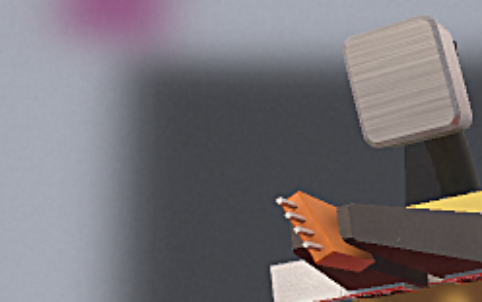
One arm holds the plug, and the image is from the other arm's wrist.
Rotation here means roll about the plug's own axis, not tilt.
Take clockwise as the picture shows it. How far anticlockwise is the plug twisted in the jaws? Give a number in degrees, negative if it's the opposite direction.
24
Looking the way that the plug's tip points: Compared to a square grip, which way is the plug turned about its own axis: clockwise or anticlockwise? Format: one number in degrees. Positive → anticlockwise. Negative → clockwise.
-24
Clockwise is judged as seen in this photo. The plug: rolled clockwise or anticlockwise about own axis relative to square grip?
Anticlockwise
